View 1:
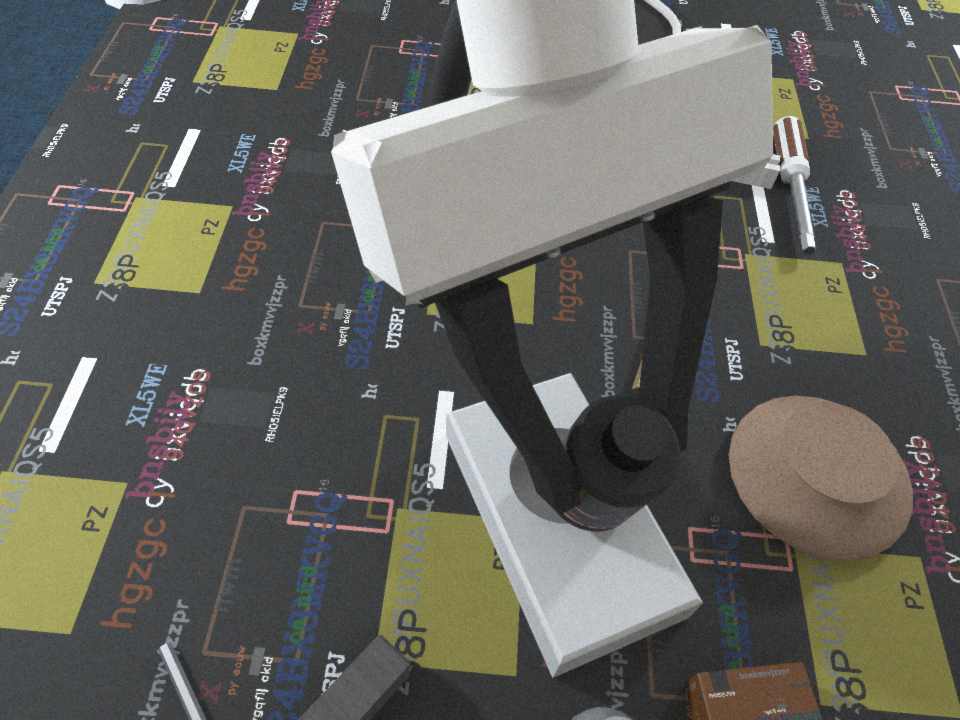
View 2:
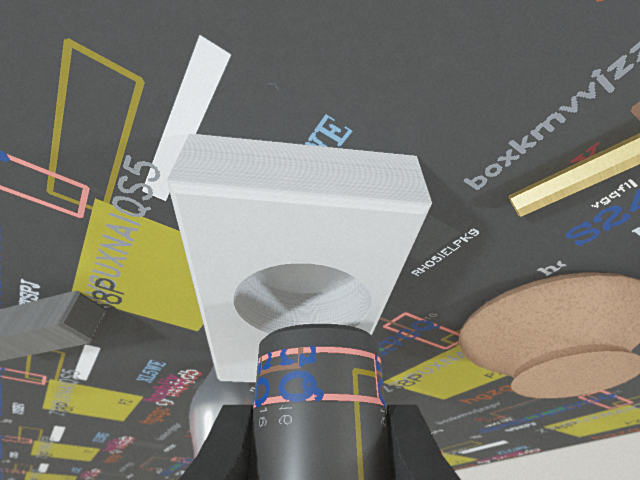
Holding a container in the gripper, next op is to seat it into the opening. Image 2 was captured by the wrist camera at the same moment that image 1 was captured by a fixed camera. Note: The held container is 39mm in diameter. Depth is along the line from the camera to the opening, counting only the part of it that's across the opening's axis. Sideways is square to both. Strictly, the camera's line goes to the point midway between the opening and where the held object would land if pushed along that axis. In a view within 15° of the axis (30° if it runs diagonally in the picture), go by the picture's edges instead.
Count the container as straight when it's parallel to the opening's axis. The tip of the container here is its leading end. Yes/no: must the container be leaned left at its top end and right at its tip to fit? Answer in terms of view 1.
yes

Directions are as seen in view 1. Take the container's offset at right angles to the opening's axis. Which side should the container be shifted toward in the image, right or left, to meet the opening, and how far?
Left, 12 mm

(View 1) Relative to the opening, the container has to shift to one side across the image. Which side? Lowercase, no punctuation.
left

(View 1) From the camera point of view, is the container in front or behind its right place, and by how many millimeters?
In front, 3 mm

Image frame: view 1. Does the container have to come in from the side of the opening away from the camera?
No

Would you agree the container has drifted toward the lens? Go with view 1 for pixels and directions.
Yes

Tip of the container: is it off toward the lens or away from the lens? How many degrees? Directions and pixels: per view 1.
Away from the lens, 6.6°

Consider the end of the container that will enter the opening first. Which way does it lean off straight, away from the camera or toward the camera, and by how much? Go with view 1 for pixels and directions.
Away from the camera, 6.6°
